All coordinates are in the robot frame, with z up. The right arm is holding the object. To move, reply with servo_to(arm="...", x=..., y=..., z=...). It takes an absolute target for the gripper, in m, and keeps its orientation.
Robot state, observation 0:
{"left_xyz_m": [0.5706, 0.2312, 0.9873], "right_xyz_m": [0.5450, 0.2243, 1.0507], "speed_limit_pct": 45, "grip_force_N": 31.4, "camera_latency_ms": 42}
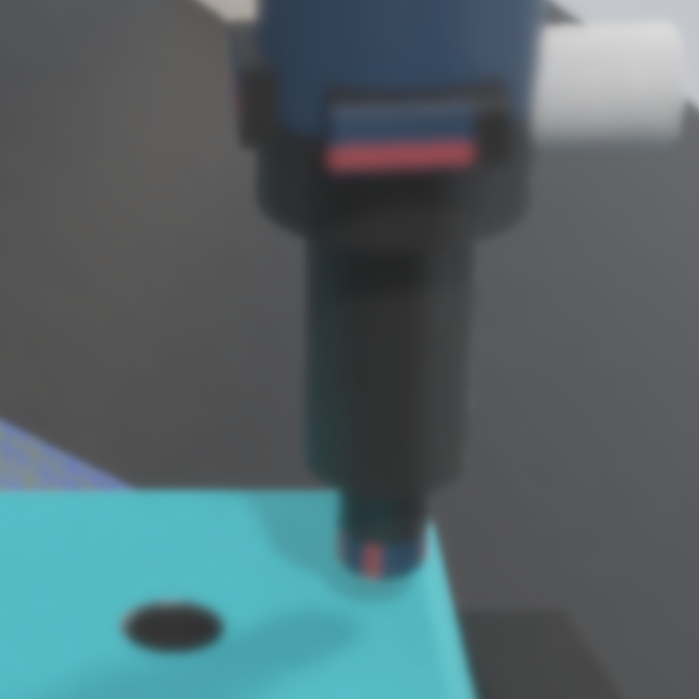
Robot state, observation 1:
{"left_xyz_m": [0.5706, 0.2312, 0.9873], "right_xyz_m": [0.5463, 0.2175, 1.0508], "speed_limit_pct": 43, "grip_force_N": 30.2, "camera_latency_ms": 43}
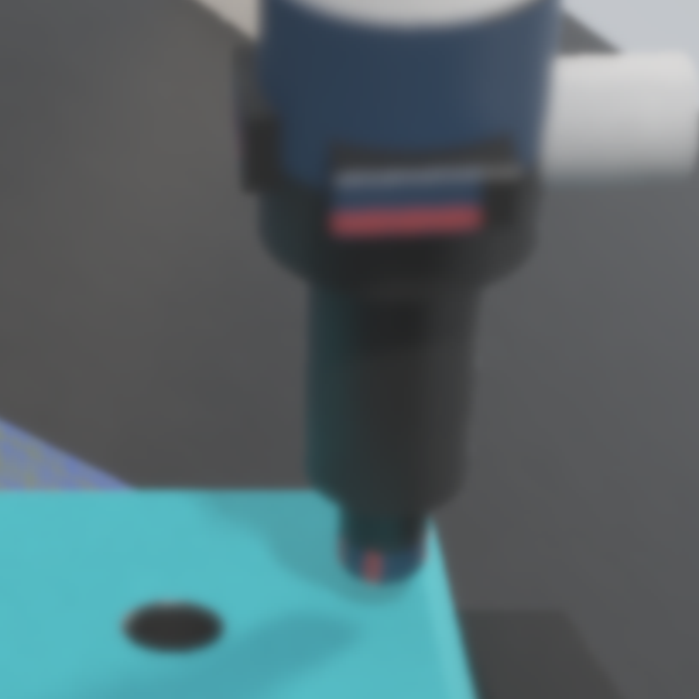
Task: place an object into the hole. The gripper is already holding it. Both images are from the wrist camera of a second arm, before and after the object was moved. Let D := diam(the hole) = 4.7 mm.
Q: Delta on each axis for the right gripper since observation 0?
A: [0.0013, -0.0068, 0.0001]
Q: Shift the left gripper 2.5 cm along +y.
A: servo_to(arm="left", x=0.5706, y=0.2562, z=0.9873)
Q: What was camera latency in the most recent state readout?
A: 43 ms
